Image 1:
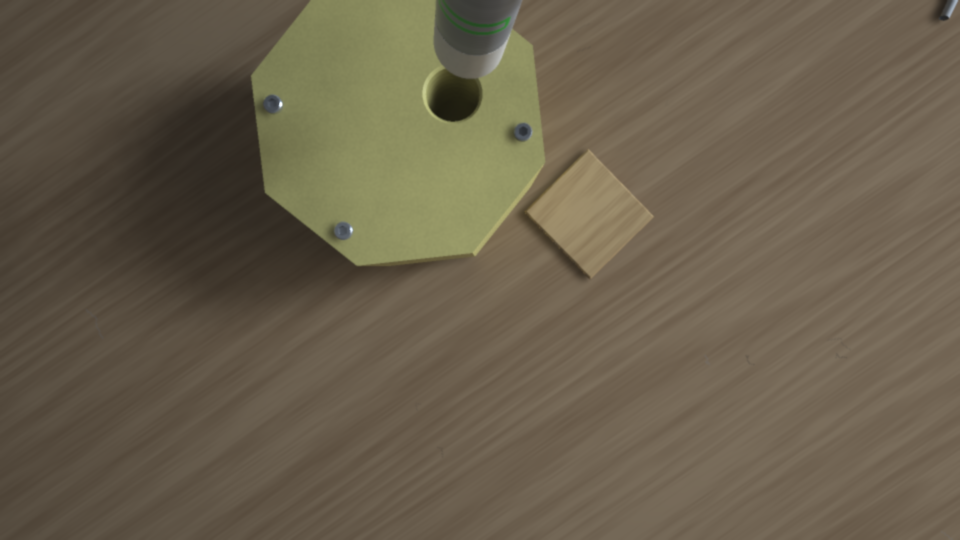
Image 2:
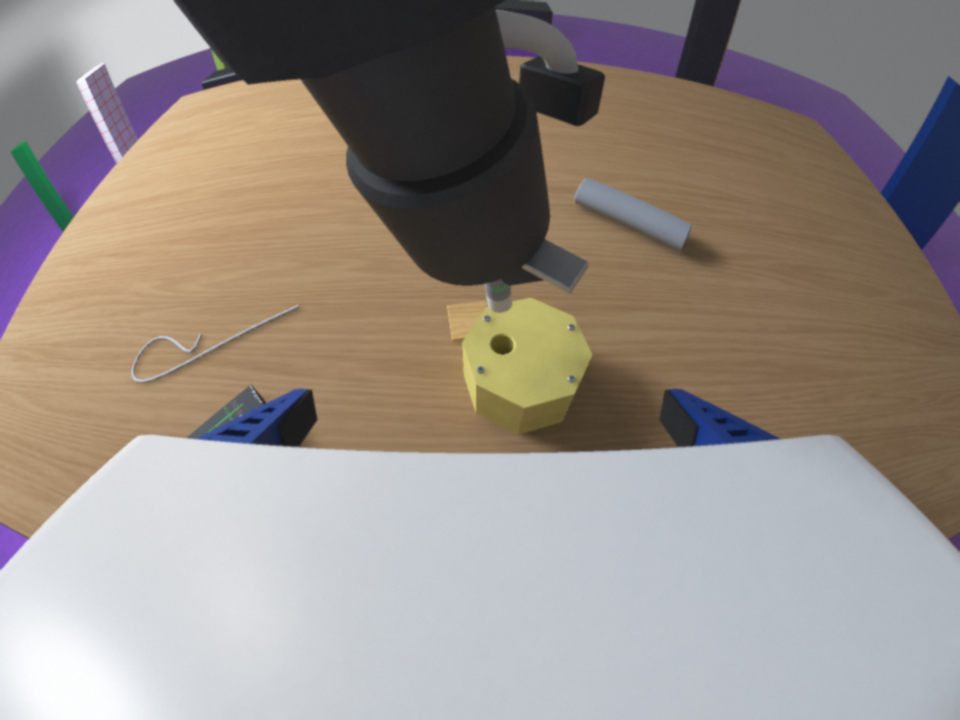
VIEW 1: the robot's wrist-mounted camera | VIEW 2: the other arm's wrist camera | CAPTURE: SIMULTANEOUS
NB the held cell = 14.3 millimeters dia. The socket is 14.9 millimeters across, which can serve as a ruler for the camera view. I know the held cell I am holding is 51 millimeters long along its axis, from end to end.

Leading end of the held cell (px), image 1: (468, 44)
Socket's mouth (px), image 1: (452, 93)
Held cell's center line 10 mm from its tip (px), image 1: (474, 18)
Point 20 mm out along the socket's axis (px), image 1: (447, 63)
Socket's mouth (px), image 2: (502, 344)
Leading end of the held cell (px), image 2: (500, 303)
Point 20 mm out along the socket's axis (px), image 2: (504, 325)
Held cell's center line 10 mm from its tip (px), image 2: (498, 292)
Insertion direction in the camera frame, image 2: [-0.03, 0.51, 0.86]
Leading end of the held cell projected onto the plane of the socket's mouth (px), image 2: (497, 337)
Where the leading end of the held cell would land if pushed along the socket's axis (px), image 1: (472, 102)
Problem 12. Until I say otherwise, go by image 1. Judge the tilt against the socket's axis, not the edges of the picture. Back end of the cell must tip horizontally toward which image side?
Left
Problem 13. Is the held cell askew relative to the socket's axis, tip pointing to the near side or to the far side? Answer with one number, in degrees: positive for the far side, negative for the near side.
-1.2
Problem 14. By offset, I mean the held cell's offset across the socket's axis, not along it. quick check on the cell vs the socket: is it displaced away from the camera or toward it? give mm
toward the camera, 2.9 mm
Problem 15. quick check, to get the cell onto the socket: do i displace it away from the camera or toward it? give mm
away from the camera, 2.9 mm
